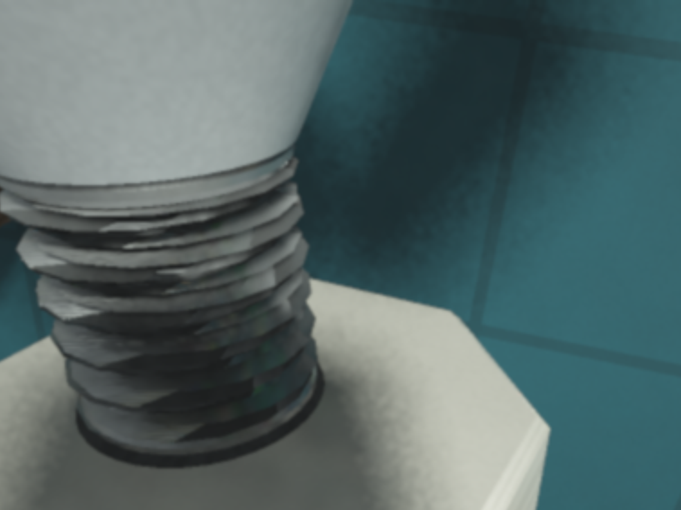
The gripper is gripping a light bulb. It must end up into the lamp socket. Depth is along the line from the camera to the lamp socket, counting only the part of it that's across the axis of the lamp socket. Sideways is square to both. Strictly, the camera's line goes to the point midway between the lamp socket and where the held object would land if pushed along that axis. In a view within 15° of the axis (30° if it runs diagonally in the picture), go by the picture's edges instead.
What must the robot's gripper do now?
It's lined up and straight, so guide it straight in.
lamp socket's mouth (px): (204, 389)
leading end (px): (205, 387)
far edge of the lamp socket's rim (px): (191, 333)
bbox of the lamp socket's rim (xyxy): [75, 330, 324, 468]

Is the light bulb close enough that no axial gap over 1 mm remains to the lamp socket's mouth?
yes
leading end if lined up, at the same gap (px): (204, 388)
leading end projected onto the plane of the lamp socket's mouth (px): (205, 388)
